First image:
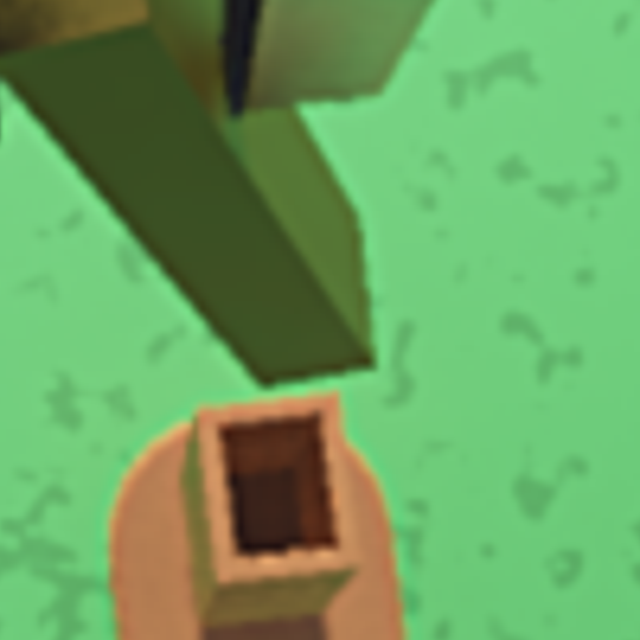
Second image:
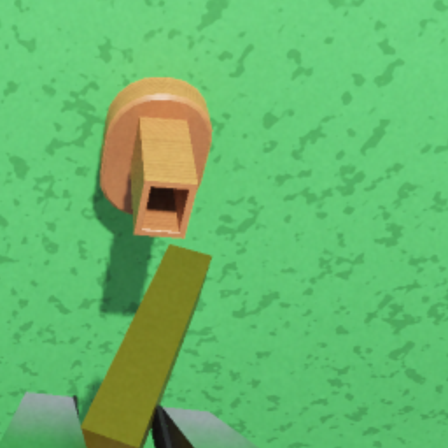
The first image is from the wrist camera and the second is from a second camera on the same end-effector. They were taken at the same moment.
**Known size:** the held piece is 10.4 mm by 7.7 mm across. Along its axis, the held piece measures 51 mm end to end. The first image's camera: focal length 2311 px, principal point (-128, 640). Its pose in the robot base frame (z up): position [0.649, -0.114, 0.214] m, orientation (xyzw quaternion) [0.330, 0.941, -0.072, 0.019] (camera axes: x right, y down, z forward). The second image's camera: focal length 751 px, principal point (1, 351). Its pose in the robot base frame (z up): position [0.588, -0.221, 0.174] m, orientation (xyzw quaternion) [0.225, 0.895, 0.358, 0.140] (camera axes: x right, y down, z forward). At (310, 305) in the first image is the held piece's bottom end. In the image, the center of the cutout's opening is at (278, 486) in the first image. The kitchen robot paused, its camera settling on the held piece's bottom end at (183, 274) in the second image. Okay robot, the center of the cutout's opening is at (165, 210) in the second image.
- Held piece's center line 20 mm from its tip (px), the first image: (232, 190)
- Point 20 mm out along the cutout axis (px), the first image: (304, 431)
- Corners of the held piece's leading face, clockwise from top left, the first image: (245, 242), (361, 218), (378, 369), (260, 391)
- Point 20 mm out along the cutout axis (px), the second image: (171, 269)
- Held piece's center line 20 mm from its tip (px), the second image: (157, 335)
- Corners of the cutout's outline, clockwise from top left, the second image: (150, 187), (189, 190), (178, 232), (142, 229)
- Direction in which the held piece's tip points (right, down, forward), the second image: [0.39, -0.56, 0.74]
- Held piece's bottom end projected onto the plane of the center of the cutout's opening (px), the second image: (172, 184)
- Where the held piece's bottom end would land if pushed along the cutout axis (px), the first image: (271, 405)
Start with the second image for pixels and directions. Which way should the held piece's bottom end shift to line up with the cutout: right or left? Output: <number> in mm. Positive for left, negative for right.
2.1
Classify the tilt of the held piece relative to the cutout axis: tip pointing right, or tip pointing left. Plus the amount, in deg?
15 degrees right
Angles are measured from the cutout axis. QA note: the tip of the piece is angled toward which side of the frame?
Right
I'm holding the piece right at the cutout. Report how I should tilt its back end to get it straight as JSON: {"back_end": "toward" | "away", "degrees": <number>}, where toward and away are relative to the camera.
{"back_end": "away", "degrees": 12}
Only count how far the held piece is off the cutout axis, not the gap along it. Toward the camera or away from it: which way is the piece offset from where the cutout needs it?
Toward
